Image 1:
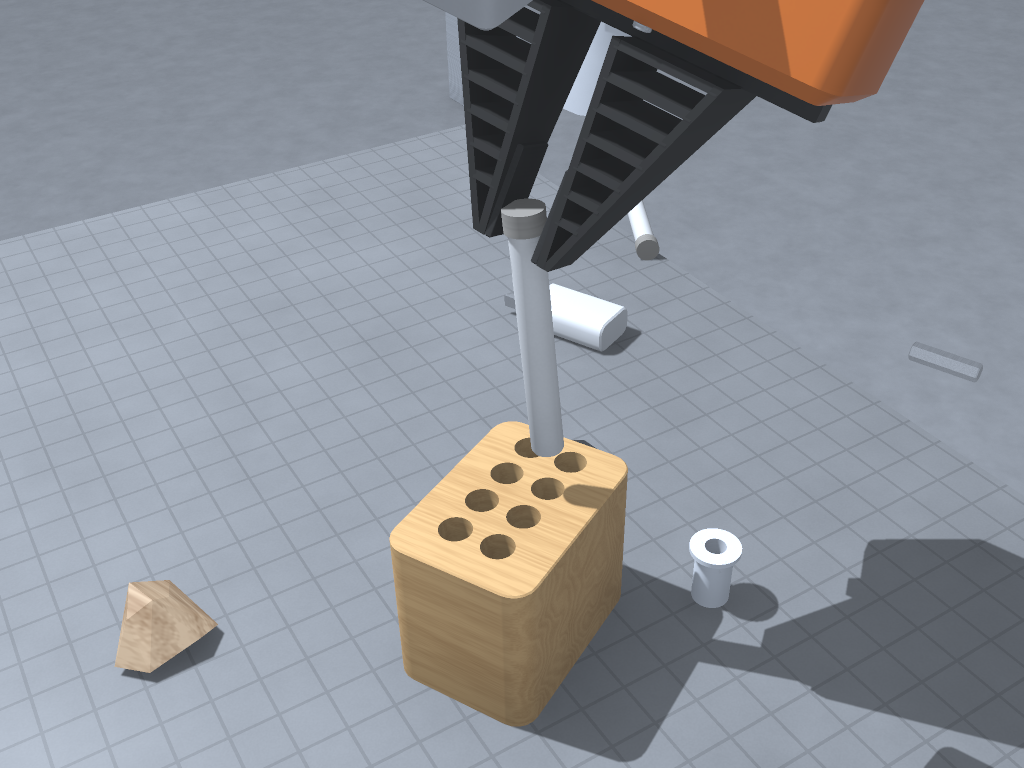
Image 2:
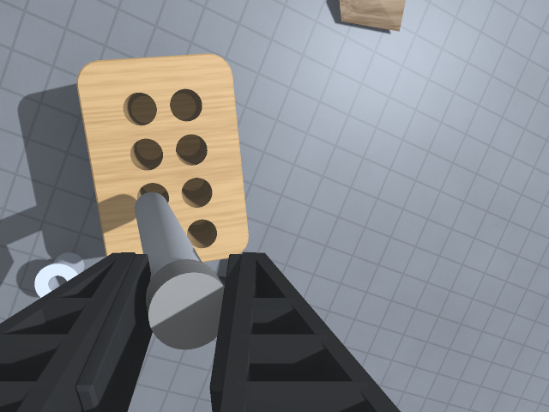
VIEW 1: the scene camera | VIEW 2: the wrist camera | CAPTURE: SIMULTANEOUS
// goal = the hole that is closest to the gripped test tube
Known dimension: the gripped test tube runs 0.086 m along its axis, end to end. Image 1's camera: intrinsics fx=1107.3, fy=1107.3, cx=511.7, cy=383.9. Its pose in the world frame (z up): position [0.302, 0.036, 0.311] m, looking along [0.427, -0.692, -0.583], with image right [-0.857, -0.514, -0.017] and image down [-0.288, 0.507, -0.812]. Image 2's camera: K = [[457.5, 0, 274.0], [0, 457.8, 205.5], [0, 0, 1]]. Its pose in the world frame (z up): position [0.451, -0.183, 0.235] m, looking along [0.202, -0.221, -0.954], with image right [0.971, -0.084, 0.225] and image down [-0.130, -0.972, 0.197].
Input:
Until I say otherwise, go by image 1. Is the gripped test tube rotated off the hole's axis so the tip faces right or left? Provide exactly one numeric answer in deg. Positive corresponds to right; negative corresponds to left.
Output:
5
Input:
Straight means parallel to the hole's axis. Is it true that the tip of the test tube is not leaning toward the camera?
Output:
No
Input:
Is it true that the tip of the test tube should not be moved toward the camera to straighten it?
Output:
Yes
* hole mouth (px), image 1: (547, 488)
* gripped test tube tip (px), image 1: (547, 448)
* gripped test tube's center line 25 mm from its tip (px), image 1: (541, 385)
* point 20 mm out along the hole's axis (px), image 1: (547, 442)
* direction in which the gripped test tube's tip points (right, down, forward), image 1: [0.10, 0.84, 0.53]
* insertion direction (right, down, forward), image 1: [0.02, 0.81, 0.58]
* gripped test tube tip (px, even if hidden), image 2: (151, 207)
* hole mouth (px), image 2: (153, 198)
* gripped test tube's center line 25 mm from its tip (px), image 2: (157, 224)
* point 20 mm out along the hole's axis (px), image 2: (151, 209)
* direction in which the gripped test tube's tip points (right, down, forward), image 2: [-0.32, -0.19, 0.93]
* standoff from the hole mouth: 17.6 mm
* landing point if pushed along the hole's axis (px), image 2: (152, 198)
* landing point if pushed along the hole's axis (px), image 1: (547, 488)
